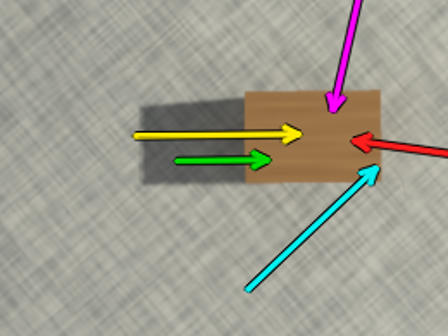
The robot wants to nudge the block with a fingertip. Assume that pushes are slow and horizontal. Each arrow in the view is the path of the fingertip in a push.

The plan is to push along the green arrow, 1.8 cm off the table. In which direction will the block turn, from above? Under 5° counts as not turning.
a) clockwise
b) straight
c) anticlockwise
c
